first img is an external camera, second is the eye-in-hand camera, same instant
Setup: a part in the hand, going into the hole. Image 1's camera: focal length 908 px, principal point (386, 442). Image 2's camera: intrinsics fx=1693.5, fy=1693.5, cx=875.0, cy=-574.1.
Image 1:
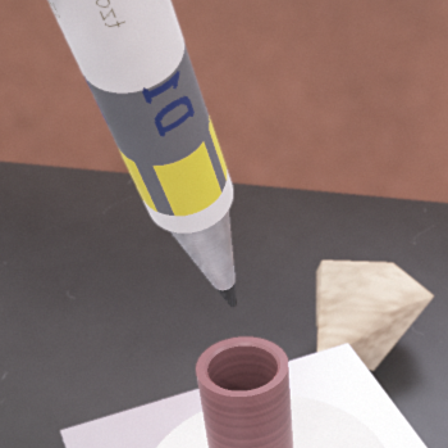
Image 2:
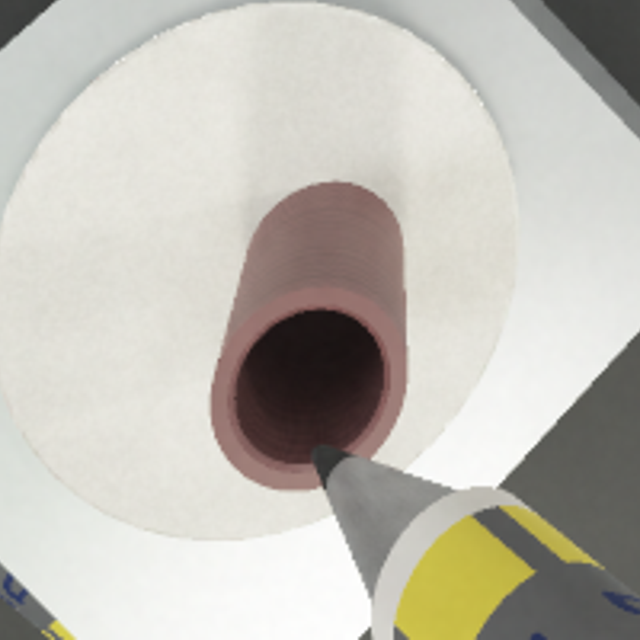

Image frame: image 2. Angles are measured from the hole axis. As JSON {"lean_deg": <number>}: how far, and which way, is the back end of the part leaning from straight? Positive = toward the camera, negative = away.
{"lean_deg": 2}

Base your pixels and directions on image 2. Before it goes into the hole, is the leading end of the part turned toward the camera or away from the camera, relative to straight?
away

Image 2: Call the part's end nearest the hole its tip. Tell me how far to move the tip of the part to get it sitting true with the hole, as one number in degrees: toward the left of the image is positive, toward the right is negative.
-21°

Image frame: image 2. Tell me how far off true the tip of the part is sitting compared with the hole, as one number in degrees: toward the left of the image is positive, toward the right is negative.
21°

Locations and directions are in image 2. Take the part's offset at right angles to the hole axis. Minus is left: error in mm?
1.7 mm

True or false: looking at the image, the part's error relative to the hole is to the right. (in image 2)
True

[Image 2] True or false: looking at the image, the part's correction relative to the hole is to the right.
False
